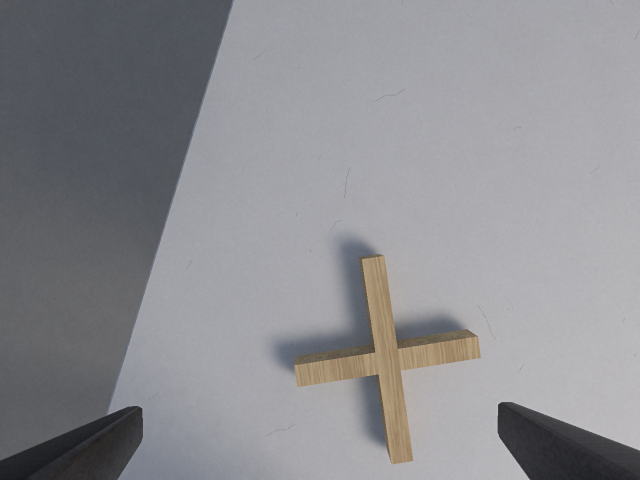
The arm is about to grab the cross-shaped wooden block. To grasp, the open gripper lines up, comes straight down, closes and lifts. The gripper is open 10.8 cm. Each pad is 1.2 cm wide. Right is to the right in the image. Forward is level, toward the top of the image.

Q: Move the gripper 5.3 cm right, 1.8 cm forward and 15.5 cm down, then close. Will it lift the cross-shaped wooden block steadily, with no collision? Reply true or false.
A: true

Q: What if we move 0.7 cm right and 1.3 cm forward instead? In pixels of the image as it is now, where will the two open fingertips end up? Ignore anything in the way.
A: [167, 380] and [522, 377]

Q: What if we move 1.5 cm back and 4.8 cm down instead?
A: [197, 394] and [438, 391]

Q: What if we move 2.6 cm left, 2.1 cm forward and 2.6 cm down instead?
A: [104, 328] and [392, 326]
